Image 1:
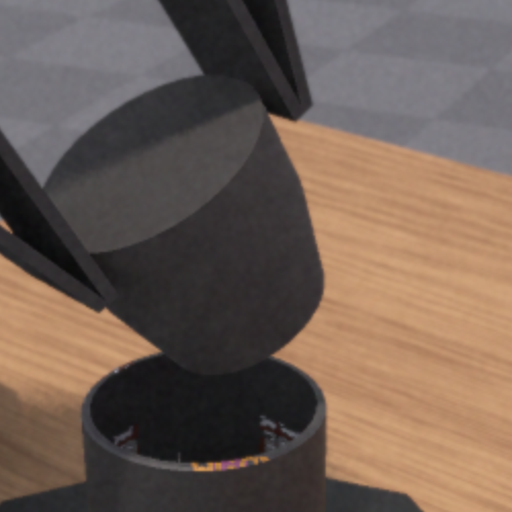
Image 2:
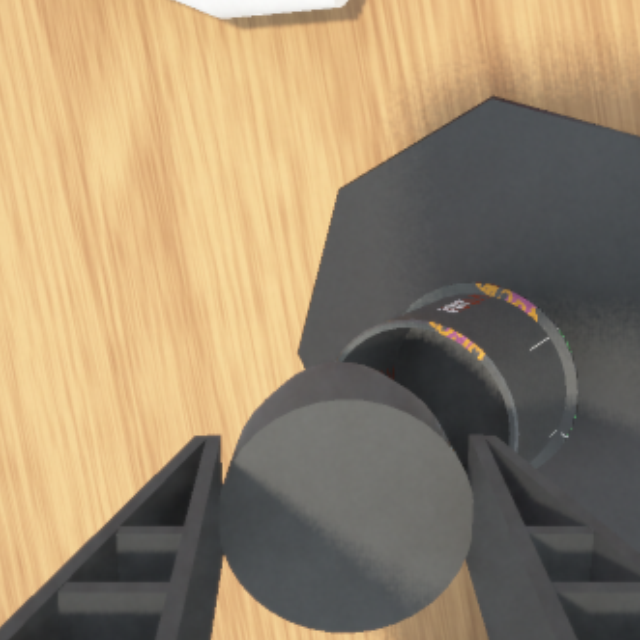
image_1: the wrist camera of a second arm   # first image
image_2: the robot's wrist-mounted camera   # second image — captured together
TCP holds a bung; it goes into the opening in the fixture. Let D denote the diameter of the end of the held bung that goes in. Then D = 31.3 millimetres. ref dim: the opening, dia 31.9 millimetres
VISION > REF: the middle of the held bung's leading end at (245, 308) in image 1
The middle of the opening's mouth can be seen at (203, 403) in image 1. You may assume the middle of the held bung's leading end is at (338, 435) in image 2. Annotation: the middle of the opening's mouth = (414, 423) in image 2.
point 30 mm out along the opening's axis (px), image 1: (196, 205)
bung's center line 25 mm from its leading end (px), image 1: (159, 179)
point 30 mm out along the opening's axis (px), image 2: (330, 479)
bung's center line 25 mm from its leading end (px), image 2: (345, 508)
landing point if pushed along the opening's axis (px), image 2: (372, 415)
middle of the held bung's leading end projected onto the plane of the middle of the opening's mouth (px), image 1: (246, 386)
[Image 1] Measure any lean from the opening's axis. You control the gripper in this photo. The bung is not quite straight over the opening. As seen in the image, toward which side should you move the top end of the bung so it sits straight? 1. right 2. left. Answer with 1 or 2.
1
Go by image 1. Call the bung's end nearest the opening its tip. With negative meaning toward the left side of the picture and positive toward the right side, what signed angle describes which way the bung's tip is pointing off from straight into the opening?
+26°
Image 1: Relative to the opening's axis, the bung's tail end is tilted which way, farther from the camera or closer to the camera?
closer
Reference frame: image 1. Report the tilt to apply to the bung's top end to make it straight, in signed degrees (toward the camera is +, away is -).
-14°
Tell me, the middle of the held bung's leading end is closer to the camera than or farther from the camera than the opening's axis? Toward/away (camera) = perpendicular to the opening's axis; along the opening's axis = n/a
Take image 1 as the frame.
farther
